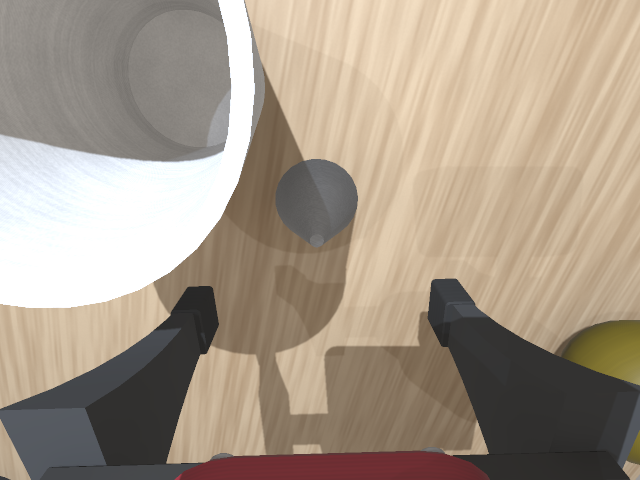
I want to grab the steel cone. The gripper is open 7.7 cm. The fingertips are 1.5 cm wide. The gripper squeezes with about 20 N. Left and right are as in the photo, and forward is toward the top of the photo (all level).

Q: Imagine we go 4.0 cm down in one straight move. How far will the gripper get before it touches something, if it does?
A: All the way
